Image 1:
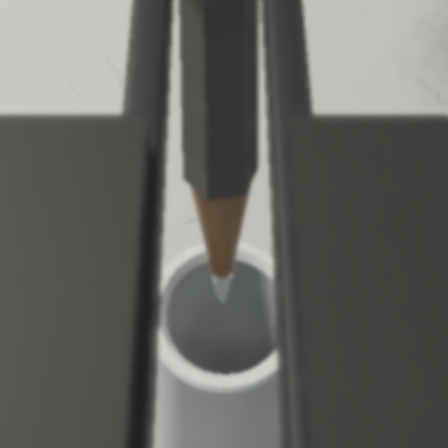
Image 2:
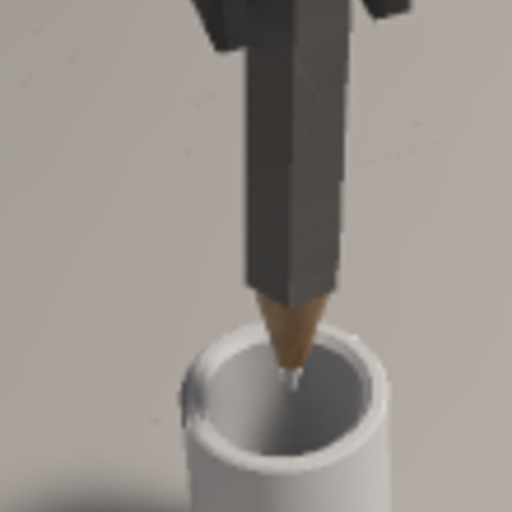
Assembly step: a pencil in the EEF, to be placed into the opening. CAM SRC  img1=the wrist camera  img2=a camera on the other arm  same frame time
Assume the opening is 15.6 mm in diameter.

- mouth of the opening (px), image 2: (284, 390)
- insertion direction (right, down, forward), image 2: [0.01, 0.72, 0.69]
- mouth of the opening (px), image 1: (225, 309)
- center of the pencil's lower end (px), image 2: (290, 386)
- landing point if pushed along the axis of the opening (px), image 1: (222, 304)
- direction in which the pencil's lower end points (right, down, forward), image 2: [-0.05, 0.60, 0.80]
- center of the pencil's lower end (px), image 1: (222, 299)

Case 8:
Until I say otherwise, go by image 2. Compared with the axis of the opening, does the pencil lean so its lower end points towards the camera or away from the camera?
away

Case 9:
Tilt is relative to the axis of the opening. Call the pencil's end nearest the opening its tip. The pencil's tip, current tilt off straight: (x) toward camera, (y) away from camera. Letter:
y
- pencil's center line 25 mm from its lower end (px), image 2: (293, 230)
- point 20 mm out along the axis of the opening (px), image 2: (274, 243)
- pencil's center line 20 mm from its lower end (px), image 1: (220, 171)
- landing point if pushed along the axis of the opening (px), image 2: (290, 394)
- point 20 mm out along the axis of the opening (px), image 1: (226, 204)
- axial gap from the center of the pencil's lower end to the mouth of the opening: 1 mm
